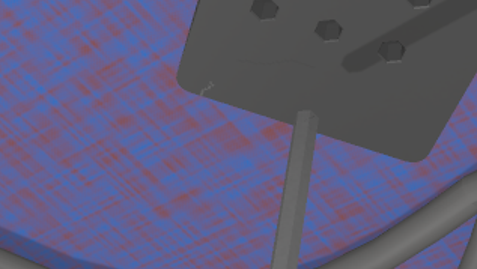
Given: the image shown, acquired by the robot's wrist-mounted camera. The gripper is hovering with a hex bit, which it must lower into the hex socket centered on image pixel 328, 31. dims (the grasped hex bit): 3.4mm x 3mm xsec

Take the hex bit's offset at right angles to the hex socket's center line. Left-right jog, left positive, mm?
-1.2 mm
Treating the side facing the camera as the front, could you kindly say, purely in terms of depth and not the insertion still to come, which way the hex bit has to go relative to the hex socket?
Toward the front
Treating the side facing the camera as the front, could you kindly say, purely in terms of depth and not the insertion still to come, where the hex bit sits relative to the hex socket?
Behind it
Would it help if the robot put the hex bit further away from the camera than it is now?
No
